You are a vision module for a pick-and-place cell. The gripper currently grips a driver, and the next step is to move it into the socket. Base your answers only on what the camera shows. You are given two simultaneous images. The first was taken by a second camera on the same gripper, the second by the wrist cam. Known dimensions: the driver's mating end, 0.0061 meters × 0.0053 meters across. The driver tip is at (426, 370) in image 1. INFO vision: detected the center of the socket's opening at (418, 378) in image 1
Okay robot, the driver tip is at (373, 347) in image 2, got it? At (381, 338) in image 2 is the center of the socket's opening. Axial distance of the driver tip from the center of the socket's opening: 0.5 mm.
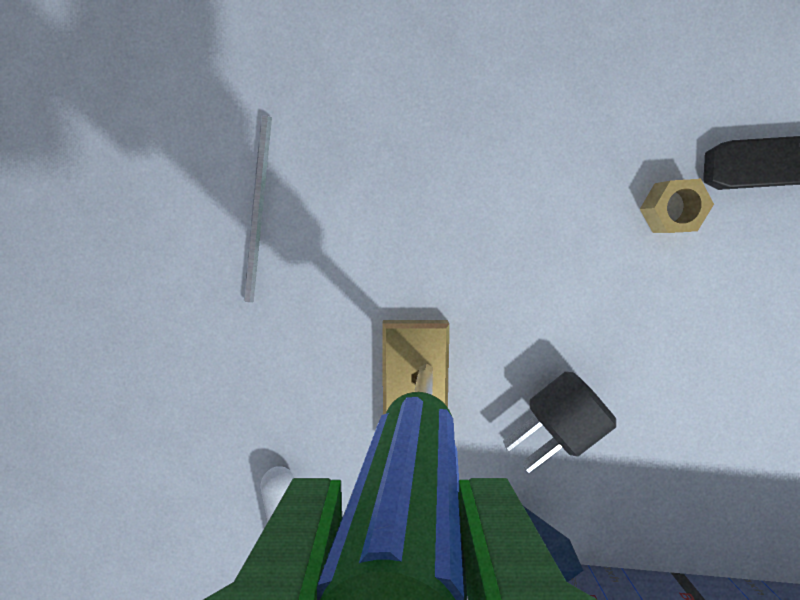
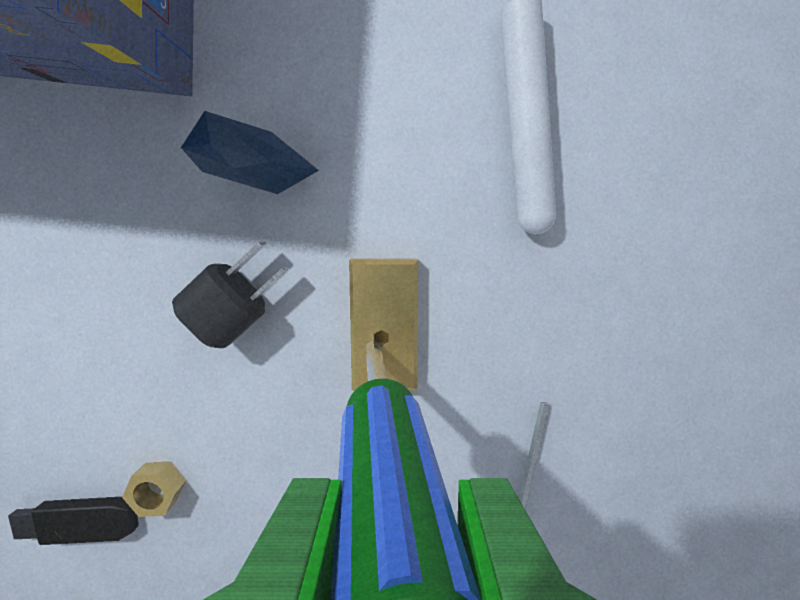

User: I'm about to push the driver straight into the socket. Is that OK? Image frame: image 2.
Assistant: Not yet. Swing the driver's back end 6 degrees left, pivoting on its tip. Move the driver 2.4 mm right and 4.1 mm toward the camera. Then guide it straight in.
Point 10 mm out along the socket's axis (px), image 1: (419, 387)
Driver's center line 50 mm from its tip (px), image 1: (419, 420)
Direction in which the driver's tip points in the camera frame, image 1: [0.10, -0.12, 0.99]
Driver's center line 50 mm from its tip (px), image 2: (380, 405)
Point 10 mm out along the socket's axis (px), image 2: (379, 345)
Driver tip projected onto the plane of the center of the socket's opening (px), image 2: (373, 346)
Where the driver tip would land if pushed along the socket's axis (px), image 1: (426, 370)
